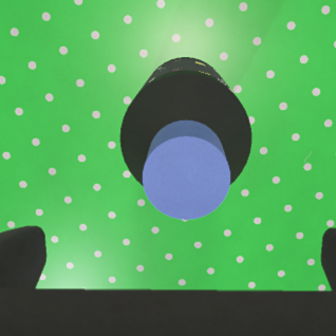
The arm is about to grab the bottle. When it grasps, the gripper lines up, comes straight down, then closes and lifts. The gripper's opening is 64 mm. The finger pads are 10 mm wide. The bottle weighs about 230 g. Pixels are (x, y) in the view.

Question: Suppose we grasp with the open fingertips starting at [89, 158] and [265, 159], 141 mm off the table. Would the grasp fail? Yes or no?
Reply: No
